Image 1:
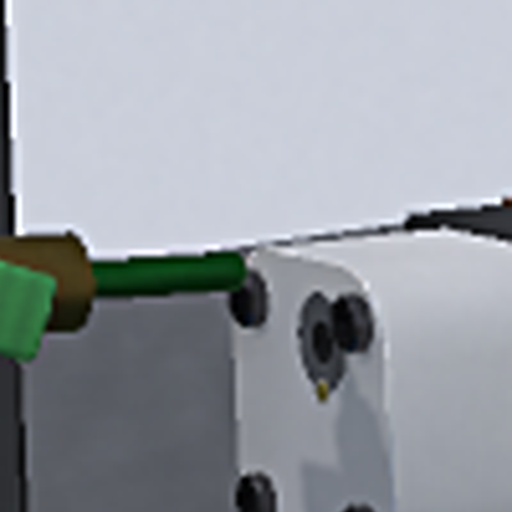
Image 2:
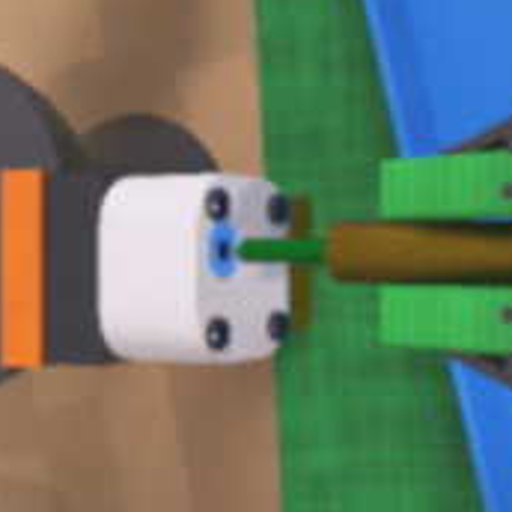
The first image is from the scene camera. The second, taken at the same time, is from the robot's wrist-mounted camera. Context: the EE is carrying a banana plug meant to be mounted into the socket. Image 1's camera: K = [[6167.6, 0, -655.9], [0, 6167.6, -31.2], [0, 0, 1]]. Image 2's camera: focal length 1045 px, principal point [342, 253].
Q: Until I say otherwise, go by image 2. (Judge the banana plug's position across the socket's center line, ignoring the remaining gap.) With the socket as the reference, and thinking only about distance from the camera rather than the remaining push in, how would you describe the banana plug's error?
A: Closer to the camera than the target
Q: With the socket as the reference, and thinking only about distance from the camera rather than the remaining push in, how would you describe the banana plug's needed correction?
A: Further from the camera
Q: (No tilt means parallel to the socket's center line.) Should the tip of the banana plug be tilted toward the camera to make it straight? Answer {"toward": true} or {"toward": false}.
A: {"toward": true}
